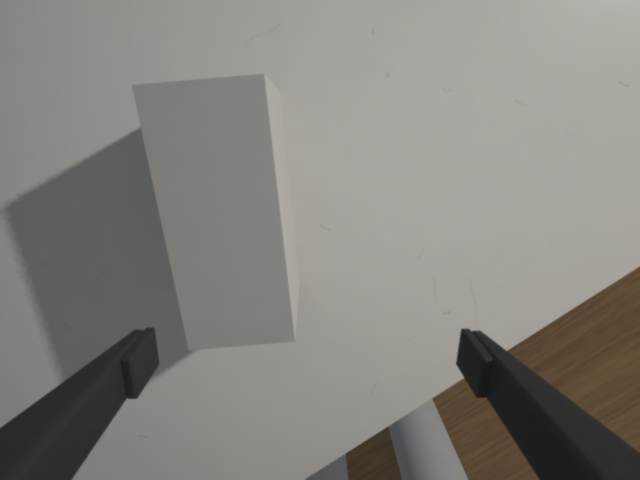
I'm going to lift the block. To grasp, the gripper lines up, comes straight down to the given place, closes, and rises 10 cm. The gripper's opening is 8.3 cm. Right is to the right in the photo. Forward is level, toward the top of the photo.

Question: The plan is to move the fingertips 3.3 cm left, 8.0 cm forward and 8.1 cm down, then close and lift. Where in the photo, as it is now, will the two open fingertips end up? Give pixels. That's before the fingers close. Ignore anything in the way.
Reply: (130, 70) and (329, 74)

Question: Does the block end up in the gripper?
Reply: No

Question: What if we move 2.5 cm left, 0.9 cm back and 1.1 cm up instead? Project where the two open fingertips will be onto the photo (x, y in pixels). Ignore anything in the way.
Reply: (42, 402) and (373, 401)

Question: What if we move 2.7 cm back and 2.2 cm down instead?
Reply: (192, 375) and (426, 375)
